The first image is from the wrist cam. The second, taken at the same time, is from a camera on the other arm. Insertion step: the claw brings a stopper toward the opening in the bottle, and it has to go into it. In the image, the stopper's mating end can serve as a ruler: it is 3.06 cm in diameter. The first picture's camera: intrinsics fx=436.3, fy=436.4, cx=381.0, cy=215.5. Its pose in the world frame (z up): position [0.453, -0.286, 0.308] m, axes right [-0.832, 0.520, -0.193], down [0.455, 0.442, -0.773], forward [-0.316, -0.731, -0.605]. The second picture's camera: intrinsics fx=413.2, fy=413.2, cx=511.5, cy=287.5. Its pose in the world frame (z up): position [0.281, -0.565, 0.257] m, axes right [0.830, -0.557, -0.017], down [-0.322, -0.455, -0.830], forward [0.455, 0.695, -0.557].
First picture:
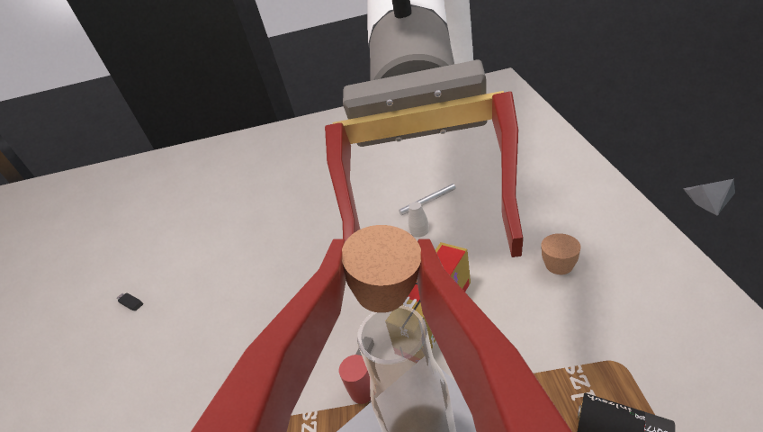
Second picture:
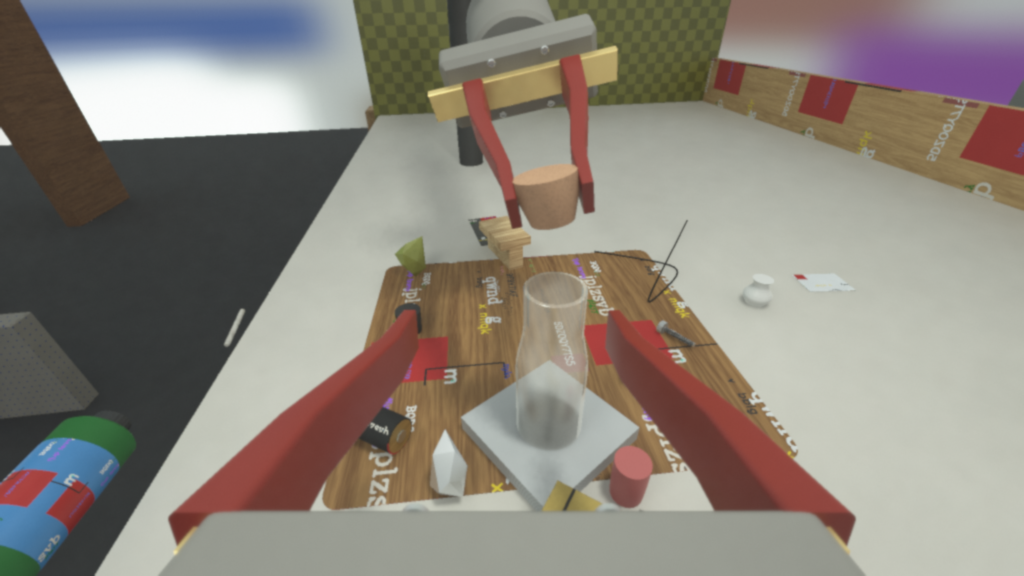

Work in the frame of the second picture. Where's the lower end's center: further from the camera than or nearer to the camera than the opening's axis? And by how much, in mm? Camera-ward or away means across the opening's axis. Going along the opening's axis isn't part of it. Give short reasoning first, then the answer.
The second picture: lower end at (552, 221), opening at (555, 288)
The first picture: lower end at (381, 290), opening at (391, 332)
Let g be the gap along the axis, d the offset away from the second picture's camera, and s the offset to the right in the second picture
s ≈ -3.1 mm
In the second picture it looks 34.7 mm out along the axis: 0.83 g + 0.56 d = 34.7
In the first picture it looks 18.5 mm out along the axis: 0.62 g - 0.74 d + 0.27 s = 18.5
Solving: g = 38.0 mm, d = 5.7 mm
So: further, 5.7 mm
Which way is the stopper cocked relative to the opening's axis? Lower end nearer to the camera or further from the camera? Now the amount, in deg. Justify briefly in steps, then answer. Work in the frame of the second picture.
If it were straight, the stopper would be seen about 65° from end-on
It's seen about 70° from end-on
Its tail end leans 70 - 65 = 5° further from the camera, so its lower end points nearer to the camera
So: nearer, 5°
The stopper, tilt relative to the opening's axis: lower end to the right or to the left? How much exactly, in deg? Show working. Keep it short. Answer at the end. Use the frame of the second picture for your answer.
Lower end at (552, 221)
20 mm back along its center line: (546, 183)
If it were straight, that would be at (554, 183)
The difference has a component of 8.3 px to the left
At about 2.03 px/mm, that's 8.3 / 2.03 = 4.1 mm
Its tail end leans asin(4.1 / 20) = 12° that way, so its lower end points to the right
So: right, 12°
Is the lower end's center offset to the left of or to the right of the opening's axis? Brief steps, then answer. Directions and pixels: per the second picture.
Lower end at (552, 221), opening at (555, 288)
Gap along the axis ≈ 38.1 mm
Pushed straight in, it lands at (550, 282)
Its miss has a component of 5.5 px to the left
Scale that way ≈ 1.78 px/mm
Offset = 5.5 / 1.78 = 3.1 mm
So: left
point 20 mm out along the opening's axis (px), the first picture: (384, 306)
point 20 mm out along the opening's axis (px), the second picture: (557, 256)
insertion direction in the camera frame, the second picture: [0.02, 0.83, 0.56]
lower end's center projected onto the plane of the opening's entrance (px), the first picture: (396, 341)
